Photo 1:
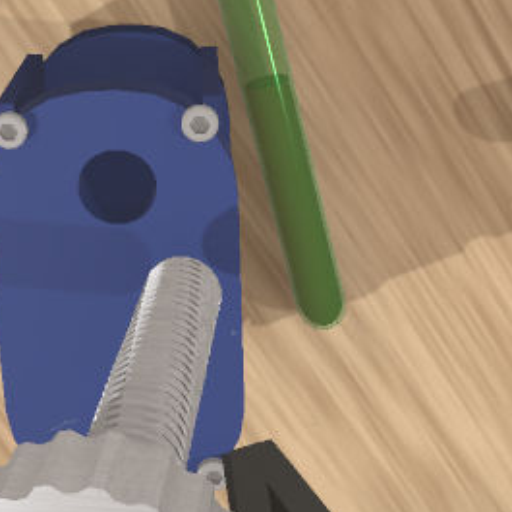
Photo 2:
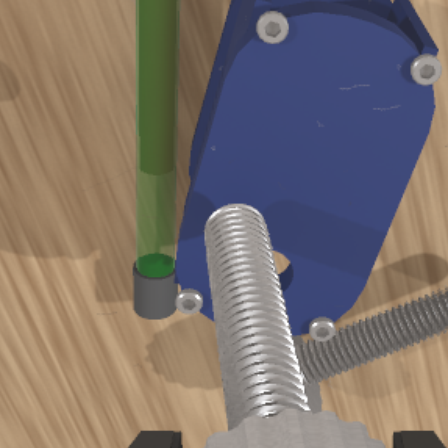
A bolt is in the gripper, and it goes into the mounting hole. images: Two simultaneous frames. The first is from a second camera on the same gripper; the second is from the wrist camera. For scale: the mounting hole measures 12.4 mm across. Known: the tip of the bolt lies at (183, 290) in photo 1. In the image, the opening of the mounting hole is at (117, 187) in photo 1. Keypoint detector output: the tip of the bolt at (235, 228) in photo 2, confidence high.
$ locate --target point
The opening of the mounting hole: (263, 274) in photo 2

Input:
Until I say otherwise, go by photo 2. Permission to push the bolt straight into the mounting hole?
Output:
No. Tilt the bolt's back end 6.8 deg to the left and 2.2 deg nearer to the camera, pivoting on its tip. Shift the bolt 5.7 mm to the right and 16.2 mm further from the camera. Then slide it straight in.
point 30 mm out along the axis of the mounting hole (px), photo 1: (100, 272)
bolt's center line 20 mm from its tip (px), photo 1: (163, 358)
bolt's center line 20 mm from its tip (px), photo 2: (247, 296)
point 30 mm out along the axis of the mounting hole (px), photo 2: (266, 378)
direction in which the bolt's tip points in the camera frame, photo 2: [-0.17, -0.48, 0.86]
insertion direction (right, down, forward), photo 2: [-0.05, -0.45, 0.89]
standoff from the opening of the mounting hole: 7.5 mm
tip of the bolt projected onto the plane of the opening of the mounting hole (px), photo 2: (235, 207)
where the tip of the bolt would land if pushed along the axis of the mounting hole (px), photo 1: (183, 268)

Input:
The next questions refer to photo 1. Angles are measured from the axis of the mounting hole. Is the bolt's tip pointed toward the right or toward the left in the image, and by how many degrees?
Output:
Toward the right, 7.1°

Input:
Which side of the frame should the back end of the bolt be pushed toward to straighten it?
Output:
Right

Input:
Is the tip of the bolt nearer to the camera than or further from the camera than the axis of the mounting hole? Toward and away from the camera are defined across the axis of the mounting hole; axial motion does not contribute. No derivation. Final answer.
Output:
further

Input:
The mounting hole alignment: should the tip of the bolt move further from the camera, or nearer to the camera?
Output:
nearer
